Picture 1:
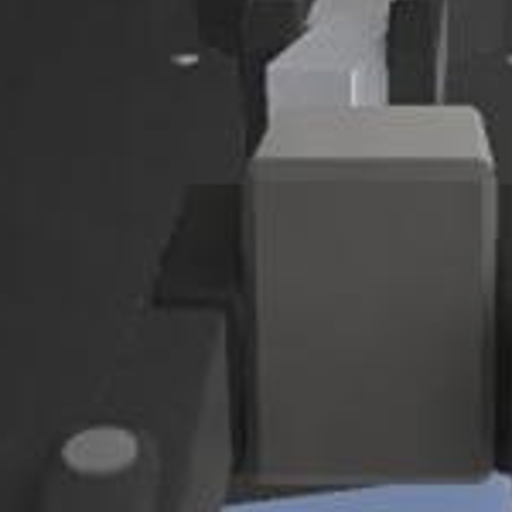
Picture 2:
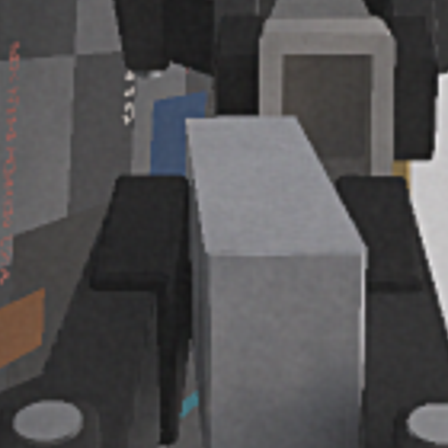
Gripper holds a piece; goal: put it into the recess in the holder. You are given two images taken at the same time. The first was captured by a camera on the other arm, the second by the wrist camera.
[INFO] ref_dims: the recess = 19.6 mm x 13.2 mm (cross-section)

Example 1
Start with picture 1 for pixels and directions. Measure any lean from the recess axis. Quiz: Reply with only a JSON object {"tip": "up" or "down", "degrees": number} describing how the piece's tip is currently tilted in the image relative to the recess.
{"tip": "down", "degrees": 2}
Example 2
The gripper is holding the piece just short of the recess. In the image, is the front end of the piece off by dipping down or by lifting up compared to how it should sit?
down
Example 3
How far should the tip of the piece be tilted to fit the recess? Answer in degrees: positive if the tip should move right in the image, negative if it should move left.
+6°
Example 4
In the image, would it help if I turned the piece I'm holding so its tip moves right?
Yes
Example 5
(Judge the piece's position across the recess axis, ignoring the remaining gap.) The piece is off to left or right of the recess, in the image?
Left
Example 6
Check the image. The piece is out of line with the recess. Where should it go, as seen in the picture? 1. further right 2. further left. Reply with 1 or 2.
1
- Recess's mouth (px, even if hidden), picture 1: (378, 239)
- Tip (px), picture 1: (310, 136)
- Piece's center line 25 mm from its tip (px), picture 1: (339, 100)
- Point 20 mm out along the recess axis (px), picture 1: (382, 194)
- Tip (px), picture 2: (240, 199)
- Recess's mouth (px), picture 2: (326, 121)
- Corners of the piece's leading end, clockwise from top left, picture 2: (185, 117), (294, 116), (293, 278), (186, 281)
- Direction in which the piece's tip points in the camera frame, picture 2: [-0.09, -0.19, 0.98]
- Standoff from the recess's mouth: 56.9 mm
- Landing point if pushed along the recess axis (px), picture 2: (256, 118)
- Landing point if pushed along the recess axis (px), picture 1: (271, 243)
